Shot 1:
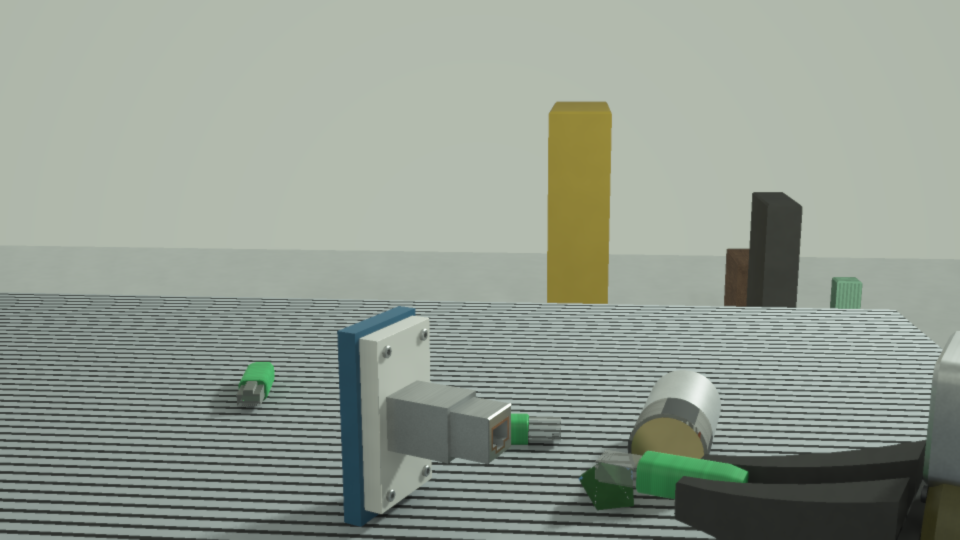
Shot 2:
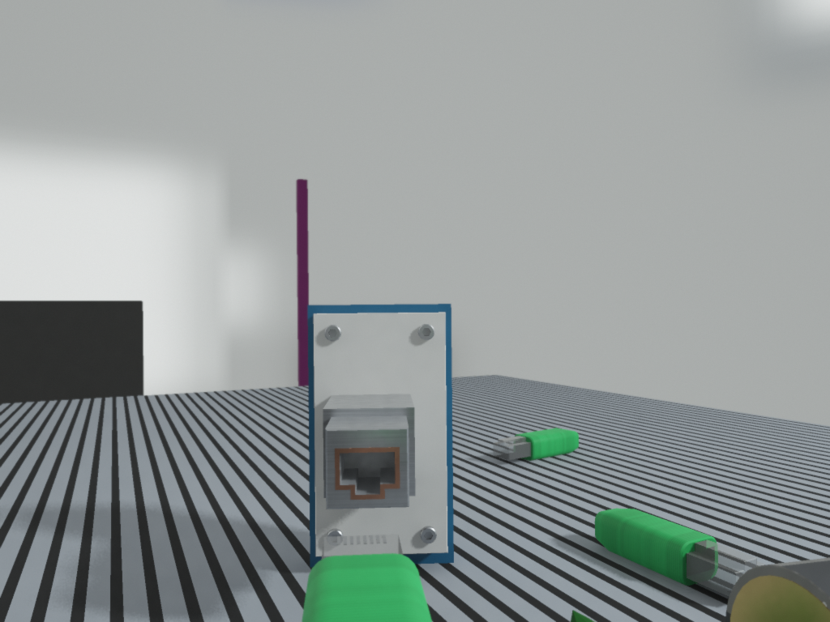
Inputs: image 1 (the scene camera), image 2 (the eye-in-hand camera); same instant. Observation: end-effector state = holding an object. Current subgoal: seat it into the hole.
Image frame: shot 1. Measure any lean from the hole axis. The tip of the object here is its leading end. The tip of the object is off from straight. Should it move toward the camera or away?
away

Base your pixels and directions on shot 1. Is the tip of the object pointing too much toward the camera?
Yes

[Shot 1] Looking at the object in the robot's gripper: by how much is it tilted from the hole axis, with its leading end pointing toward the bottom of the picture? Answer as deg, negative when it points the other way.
1

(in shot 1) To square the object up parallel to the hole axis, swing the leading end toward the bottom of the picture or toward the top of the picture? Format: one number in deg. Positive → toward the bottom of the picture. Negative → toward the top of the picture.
-1

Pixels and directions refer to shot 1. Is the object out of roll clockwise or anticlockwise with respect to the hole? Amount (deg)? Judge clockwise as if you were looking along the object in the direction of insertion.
clockwise, 1°

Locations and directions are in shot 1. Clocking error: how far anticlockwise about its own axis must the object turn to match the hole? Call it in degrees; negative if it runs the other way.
1

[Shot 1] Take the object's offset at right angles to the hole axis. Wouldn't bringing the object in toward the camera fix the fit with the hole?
Yes
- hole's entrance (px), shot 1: (500, 433)
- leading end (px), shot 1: (600, 464)
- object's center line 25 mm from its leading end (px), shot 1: (670, 476)
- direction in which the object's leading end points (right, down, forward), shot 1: [-0.91, -0.09, 0.41]
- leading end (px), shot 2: (361, 555)
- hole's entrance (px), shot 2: (367, 468)
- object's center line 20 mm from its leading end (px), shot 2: (364, 615)
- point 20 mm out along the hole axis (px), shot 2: (364, 494)
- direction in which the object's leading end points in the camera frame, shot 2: [-0.11, 0.00, 0.99]
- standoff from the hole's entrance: 39.3 mm
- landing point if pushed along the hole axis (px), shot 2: (368, 488)
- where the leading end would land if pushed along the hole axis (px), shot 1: (500, 444)
